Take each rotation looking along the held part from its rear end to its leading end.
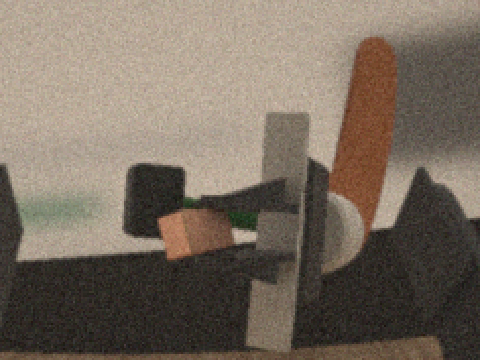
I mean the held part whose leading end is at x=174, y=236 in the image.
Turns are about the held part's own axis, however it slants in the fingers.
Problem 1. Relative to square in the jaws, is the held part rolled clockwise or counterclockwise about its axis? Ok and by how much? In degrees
Clockwise, 20°
